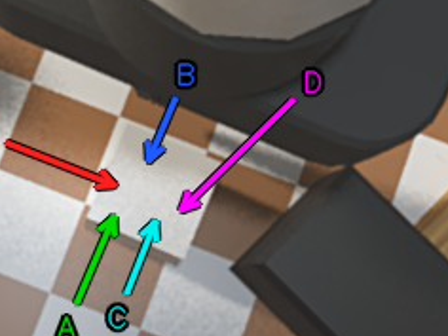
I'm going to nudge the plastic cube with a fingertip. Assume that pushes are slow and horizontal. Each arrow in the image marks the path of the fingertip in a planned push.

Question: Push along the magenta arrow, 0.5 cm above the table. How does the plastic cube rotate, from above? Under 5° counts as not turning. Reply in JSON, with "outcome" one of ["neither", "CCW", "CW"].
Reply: {"outcome": "CW"}
